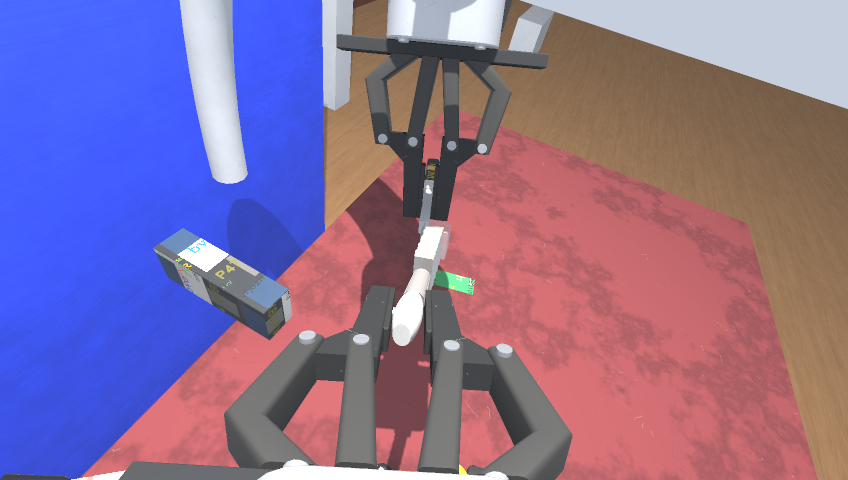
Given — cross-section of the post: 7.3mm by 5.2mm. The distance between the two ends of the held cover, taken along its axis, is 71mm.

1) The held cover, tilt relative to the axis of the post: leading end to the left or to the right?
right
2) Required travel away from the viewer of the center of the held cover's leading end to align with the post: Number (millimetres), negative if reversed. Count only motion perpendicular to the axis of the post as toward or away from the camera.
2
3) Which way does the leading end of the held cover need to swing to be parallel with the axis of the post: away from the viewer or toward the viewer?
toward
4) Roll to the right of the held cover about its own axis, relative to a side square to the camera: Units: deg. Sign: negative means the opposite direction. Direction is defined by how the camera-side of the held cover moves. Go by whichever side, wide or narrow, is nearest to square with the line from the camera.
-11
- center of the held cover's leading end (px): [436, 233]
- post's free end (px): [423, 227]
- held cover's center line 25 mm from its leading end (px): [427, 261]
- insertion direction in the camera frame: [0.08, -0.54, 0.84]
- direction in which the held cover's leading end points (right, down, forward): [0.20, -0.50, 0.84]
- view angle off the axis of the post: 31 deg
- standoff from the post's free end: 8 mm
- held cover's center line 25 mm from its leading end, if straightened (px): [433, 264]
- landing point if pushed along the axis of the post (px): [437, 225]
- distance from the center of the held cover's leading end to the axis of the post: 7 mm
